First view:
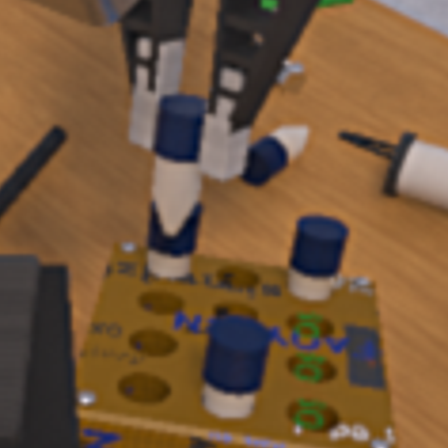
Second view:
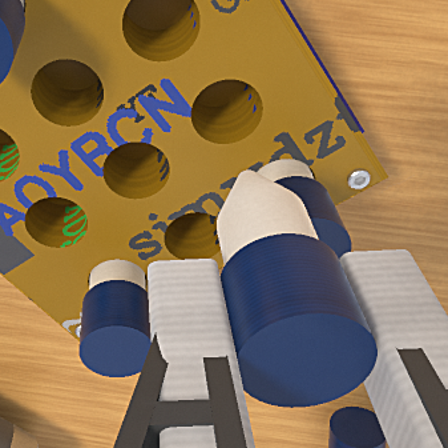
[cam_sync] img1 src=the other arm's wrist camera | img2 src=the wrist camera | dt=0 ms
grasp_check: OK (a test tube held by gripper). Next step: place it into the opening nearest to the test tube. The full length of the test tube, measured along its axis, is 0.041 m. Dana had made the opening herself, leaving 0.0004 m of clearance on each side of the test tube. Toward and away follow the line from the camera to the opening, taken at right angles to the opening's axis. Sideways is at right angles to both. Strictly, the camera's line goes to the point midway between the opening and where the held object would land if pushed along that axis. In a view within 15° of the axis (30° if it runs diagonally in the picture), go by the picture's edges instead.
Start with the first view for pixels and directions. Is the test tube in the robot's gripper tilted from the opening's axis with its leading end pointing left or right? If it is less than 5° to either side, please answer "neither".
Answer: neither

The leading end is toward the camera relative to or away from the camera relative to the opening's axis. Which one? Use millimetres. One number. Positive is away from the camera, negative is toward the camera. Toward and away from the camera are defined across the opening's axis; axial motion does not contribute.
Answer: 0.0
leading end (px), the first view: (170, 231)
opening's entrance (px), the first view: (161, 302)
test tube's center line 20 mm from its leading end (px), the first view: (178, 171)
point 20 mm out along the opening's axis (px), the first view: (168, 246)
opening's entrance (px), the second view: (226, 112)
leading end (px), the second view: (247, 178)
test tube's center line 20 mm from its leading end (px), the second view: (270, 252)
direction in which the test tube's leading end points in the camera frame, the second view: [0.00, -0.58, 0.82]
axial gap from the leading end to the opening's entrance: 25.2 mm
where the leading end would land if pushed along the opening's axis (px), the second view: (227, 112)
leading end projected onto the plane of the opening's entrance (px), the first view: (160, 302)

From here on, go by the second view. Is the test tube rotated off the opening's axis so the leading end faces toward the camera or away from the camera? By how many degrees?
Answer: 0°
